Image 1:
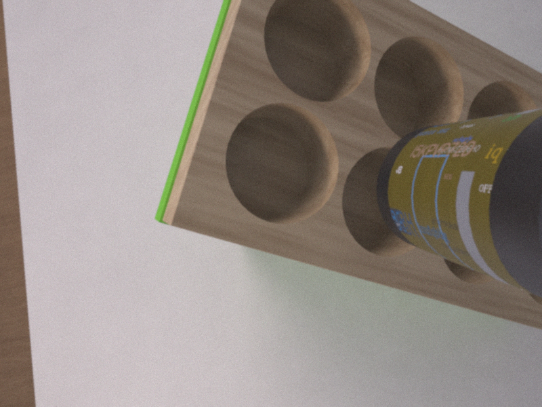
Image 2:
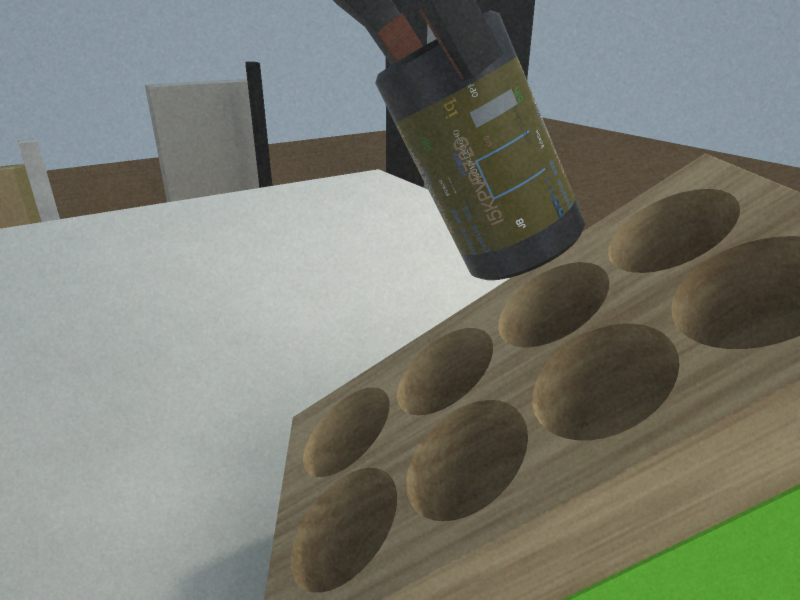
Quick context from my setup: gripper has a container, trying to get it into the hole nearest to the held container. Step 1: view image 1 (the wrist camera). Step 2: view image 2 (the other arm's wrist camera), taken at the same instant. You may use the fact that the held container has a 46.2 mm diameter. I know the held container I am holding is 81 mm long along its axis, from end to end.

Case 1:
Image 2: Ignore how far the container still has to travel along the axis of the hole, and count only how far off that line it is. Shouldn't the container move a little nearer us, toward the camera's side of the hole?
No
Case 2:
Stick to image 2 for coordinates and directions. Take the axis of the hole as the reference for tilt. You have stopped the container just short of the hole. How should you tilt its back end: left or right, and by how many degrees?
Left, 8°
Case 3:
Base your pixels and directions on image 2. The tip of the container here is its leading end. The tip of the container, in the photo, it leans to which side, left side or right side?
left
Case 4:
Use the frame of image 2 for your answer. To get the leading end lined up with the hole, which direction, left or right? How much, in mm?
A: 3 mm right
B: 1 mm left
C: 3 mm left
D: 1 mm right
C
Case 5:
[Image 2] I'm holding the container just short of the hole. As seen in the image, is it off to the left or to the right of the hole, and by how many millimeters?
To the right, 3 mm
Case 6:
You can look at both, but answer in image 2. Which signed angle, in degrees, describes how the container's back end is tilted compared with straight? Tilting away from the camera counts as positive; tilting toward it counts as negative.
+8°
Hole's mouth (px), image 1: (391, 201)
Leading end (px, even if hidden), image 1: (431, 187)
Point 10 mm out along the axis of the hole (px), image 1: (404, 202)
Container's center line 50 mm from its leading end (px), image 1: (531, 199)
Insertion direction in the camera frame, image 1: [-0.32, -0.01, 0.95]
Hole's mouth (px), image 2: (550, 302)
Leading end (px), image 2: (526, 250)
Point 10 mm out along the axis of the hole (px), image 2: (539, 285)
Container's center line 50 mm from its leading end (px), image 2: (471, 128)
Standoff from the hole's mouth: 29 mm
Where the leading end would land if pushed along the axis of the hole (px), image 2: (561, 303)
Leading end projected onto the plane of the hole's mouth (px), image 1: (387, 189)
